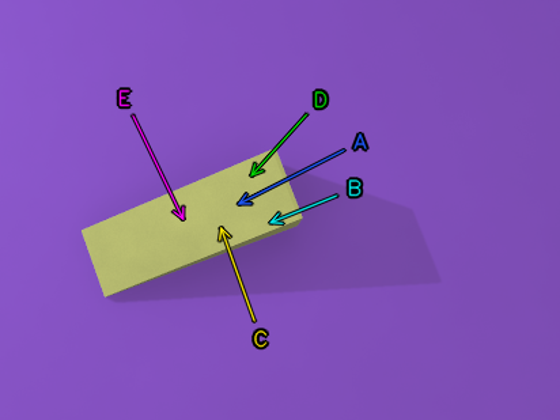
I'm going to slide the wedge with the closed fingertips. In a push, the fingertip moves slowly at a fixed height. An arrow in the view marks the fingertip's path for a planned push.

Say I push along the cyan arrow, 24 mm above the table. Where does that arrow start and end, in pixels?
From (336, 195) to (270, 222)

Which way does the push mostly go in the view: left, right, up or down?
left

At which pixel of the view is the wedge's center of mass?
(215, 215)

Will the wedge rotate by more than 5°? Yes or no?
Yes
